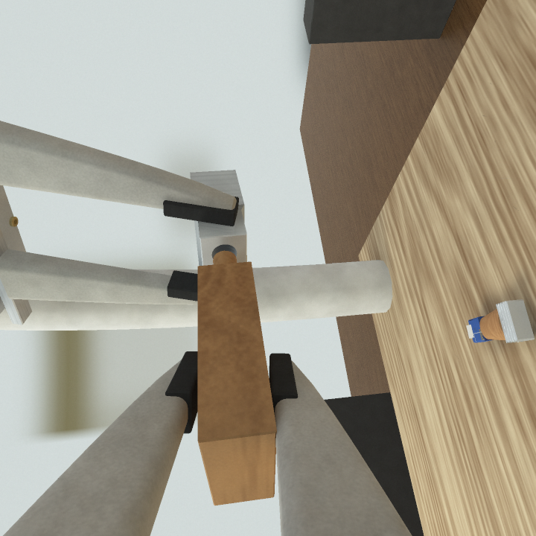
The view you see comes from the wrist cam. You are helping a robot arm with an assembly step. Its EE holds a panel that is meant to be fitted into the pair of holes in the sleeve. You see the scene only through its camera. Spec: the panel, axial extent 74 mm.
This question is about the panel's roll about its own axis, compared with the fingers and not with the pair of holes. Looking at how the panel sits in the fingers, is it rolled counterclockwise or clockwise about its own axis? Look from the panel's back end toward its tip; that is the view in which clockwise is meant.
Counterclockwise
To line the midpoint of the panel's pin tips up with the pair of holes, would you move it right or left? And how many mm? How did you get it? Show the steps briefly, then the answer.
Tip at (226,276), pair of holes at (225,272)
Gap along the axis ≈ 2.6 mm
Pushed straight in, it lands at (225,272)
Its miss has a component of 0.3 px right
Scale that way ≈ 2.53 px/mm
Offset = 0.3 / 2.53 = 0.1 mm
=> Left, 0.1 mm
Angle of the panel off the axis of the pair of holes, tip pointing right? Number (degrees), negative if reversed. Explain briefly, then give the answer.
Tip at (226,276)
50 mm back along its center line: (235,390)
If it were straight, that would be at (244,388)
The difference has a component of 9.1 px left
At about 3.36 px/mm, that's 9.1 / 3.36 = 2.7 mm
Its back end leans asin(2.7 / 50) = 3° that way, so its tip points right
=> 3
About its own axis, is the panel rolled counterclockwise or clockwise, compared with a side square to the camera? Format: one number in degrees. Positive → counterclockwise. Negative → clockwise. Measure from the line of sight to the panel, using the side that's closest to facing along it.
1
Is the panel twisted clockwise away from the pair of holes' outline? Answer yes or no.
No
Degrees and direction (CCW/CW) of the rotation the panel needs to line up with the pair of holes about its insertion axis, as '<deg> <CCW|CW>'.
2 CW
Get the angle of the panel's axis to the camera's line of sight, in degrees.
43°
